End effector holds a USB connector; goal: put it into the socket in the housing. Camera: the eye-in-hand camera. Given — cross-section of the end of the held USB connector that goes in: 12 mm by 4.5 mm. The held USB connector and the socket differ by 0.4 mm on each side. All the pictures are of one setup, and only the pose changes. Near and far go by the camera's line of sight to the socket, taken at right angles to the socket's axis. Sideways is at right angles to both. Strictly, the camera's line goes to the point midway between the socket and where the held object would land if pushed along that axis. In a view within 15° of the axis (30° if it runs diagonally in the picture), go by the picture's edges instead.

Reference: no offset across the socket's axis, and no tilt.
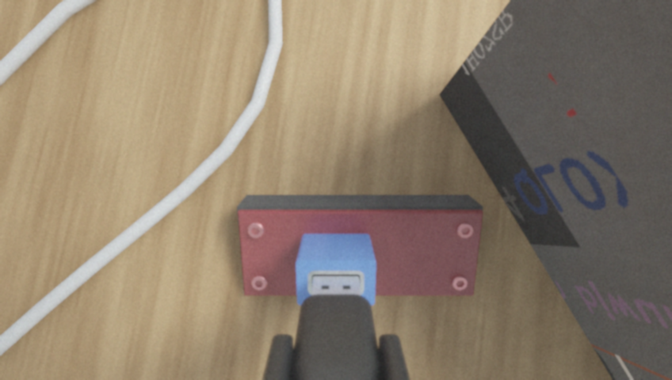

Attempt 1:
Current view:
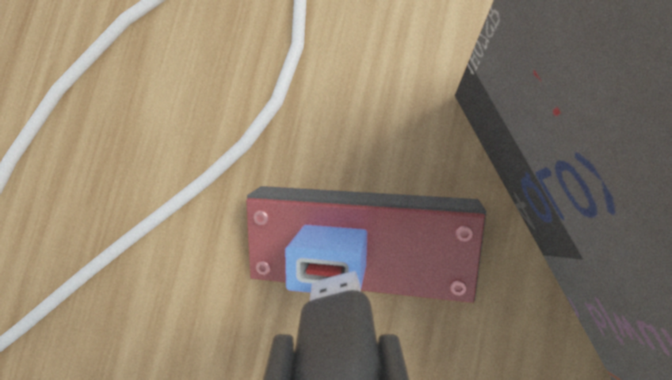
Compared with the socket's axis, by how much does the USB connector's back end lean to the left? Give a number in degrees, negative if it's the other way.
-10.2
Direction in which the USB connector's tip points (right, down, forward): [0.00, -0.27, 0.96]

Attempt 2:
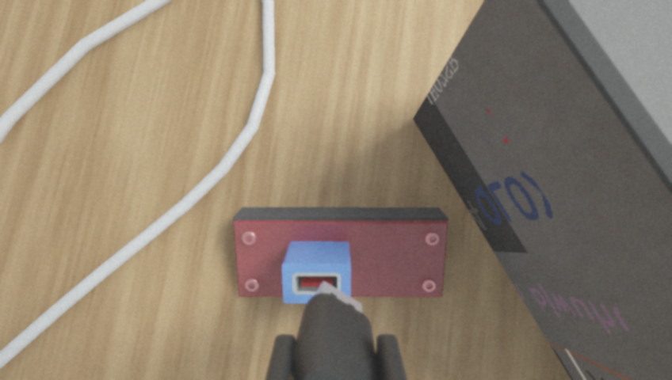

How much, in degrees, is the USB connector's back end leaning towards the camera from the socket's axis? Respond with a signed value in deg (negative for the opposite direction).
7.7

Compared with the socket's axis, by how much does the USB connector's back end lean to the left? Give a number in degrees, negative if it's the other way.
1.4
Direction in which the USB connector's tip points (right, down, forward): [0.02, -0.10, 0.99]

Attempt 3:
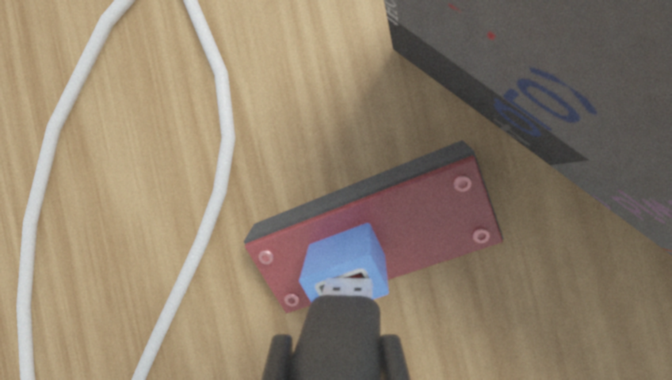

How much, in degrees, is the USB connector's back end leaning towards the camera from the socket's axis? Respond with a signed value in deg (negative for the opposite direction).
7.2

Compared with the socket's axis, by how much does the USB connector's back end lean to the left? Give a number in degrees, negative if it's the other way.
3.4
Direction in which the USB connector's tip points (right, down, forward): [0.12, -0.25, 0.96]

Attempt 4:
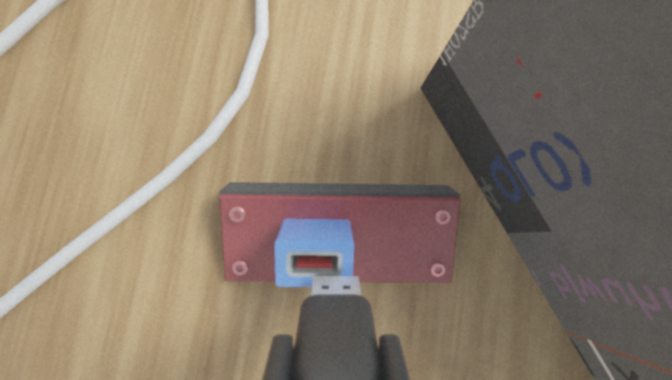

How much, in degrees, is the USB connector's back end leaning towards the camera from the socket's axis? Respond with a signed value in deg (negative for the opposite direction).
-1.6

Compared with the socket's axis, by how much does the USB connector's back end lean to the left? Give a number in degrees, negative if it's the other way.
1.1
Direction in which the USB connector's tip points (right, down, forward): [0.00, -0.27, 0.96]

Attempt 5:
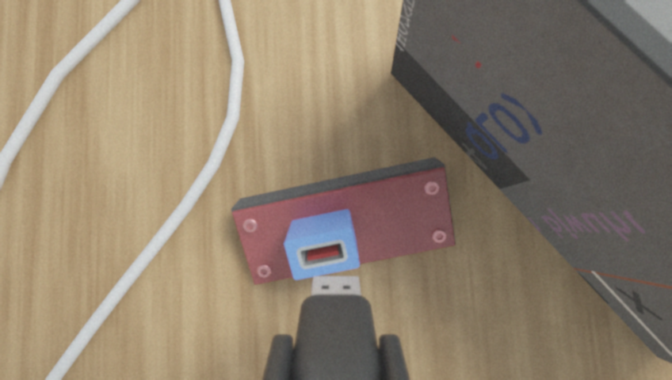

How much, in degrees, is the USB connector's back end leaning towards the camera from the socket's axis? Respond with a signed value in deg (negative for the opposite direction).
0.0

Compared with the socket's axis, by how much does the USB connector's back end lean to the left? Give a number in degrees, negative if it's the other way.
0.0
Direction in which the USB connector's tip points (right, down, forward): [0.00, -0.27, 0.96]

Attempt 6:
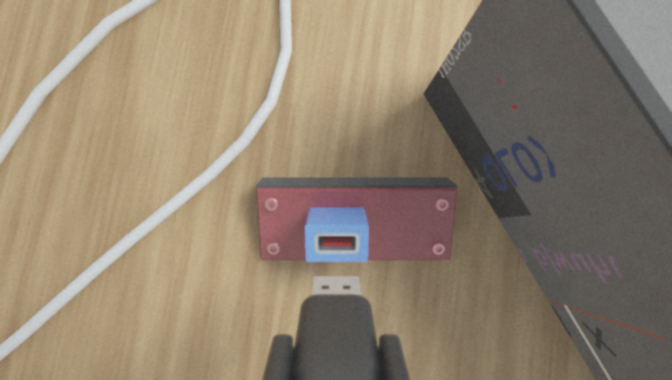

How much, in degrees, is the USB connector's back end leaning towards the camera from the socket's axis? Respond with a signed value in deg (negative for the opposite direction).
-0.1

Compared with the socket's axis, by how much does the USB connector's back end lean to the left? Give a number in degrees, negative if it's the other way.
0.0
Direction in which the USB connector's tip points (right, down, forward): [0.00, -0.27, 0.96]

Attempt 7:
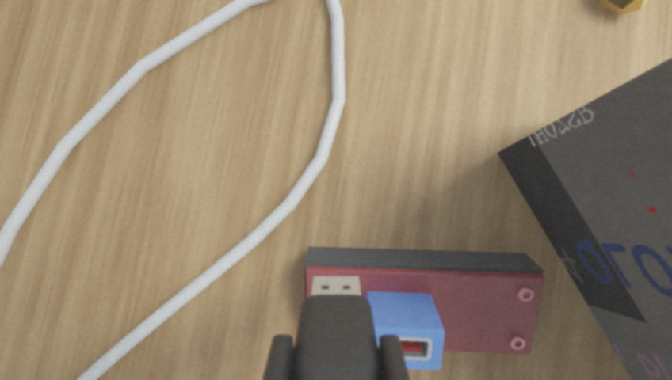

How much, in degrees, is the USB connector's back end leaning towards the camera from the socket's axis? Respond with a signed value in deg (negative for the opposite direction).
-0.3

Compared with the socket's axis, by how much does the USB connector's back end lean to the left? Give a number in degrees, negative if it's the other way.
-2.9
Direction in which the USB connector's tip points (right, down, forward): [0.00, -0.27, 0.96]
